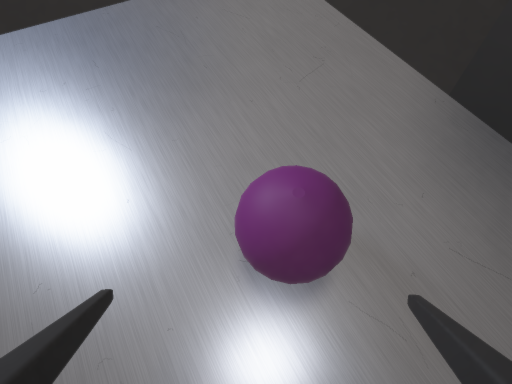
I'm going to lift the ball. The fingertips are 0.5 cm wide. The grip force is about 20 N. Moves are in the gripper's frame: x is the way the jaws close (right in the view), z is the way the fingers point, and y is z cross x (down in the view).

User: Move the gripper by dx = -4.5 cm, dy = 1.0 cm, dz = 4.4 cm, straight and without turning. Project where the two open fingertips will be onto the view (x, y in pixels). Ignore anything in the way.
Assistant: (65, 264) and (274, 268)

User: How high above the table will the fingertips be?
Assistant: 2.3 cm

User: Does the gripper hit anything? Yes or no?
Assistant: Yes

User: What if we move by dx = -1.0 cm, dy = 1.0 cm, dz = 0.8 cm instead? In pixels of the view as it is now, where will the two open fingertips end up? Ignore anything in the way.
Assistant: (100, 305) and (370, 310)

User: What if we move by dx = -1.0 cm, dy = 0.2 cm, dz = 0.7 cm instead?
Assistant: (96, 288) and (373, 293)

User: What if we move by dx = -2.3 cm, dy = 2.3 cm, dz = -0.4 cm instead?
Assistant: (51, 356) and (340, 362)

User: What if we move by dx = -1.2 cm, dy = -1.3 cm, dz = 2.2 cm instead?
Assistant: (107, 237) and (358, 241)

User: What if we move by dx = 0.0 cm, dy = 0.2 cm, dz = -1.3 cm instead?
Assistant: (95, 322) and (425, 329)

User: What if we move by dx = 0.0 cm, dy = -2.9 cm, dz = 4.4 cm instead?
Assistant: (150, 189) and (372, 192)
